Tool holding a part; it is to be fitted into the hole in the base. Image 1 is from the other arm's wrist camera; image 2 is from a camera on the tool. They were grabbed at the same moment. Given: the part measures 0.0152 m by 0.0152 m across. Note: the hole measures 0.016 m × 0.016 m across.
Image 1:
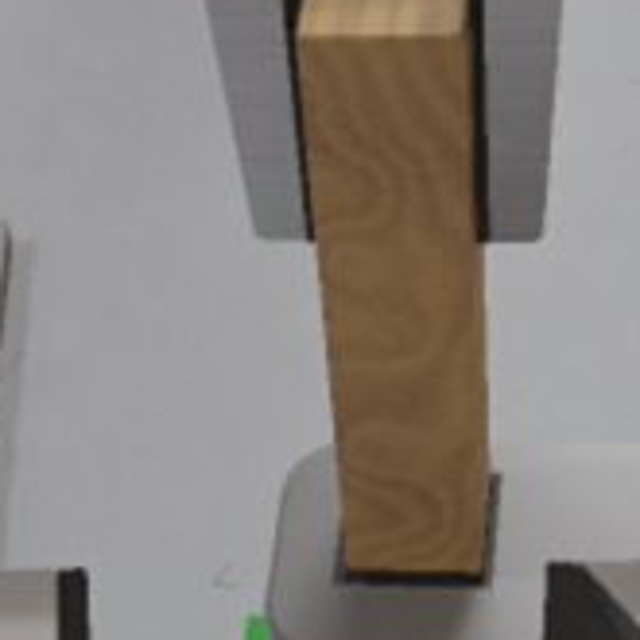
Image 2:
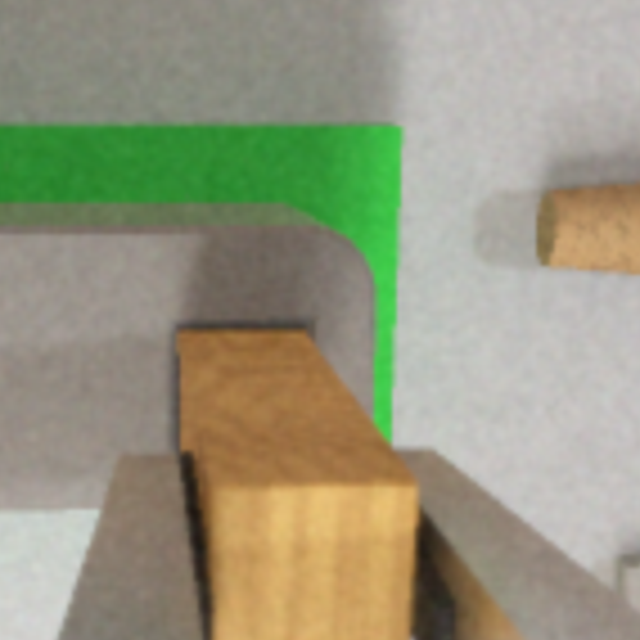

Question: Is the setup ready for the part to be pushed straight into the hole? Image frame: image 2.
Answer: Yes. It's lined up and straight, so guide it straight in.
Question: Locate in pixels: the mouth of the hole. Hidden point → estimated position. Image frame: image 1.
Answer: (418, 527)
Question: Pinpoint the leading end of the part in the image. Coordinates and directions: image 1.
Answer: (419, 522)
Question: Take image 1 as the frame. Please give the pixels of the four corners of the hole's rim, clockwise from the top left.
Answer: (355, 475), (492, 478), (483, 581), (342, 578)
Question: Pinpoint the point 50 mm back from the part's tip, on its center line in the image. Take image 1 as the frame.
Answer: (398, 179)
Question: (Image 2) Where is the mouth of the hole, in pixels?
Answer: (242, 393)
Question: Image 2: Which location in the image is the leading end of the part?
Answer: (241, 392)
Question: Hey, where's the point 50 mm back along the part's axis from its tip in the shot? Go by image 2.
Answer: (281, 501)
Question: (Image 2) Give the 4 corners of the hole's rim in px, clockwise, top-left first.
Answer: (177, 328), (307, 327), (305, 454), (178, 456)
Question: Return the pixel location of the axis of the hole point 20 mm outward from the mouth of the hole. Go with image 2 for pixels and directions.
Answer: (255, 427)
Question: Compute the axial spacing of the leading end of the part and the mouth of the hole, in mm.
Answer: 1.2 mm
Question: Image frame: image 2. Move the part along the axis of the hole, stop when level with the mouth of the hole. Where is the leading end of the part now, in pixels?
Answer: (240, 391)
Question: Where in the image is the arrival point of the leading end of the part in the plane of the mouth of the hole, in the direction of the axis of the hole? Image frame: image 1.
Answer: (419, 529)
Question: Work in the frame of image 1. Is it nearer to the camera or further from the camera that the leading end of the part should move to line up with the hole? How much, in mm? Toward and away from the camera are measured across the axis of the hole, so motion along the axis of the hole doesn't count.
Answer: Further, 0.3 mm
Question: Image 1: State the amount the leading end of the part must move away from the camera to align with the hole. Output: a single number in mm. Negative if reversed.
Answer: +0.3
